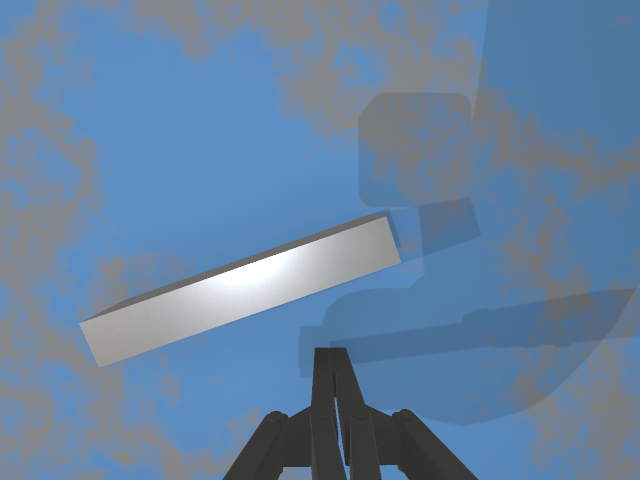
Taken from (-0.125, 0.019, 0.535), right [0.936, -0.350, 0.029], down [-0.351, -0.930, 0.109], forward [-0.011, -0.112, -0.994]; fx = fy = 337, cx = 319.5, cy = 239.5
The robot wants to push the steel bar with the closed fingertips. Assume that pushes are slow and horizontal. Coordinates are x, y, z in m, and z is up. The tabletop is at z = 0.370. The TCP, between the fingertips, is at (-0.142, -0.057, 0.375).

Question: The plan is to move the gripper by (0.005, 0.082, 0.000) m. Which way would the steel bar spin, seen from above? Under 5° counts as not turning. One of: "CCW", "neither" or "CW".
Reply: CCW

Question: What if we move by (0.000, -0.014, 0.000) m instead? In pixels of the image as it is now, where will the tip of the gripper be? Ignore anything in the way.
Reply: (340, 384)
